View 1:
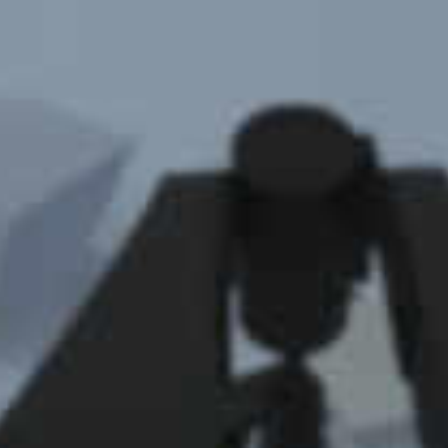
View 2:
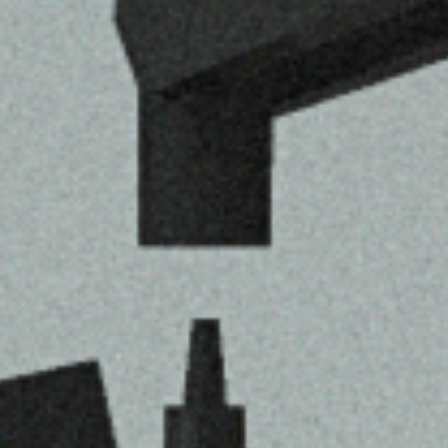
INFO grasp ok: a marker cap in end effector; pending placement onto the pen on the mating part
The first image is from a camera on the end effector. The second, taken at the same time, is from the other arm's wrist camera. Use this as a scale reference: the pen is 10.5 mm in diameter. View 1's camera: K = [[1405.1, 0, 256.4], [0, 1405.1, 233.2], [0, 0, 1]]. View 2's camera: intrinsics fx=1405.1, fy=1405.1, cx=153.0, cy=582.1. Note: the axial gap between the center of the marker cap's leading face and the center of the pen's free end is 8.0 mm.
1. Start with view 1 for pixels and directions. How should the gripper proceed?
It's lined up and straight, so guide it straight on.
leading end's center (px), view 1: (293, 312)
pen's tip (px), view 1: (292, 349)
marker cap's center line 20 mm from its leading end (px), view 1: (294, 213)
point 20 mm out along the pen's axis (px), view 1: (293, 256)
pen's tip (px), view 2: (205, 319)
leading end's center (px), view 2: (204, 247)
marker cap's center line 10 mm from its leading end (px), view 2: (204, 155)
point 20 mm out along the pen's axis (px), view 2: (207, 136)
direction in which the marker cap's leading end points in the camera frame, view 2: [0.00, 0.98, 0.22]
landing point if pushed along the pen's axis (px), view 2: (203, 319)
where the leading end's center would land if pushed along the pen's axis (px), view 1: (292, 348)
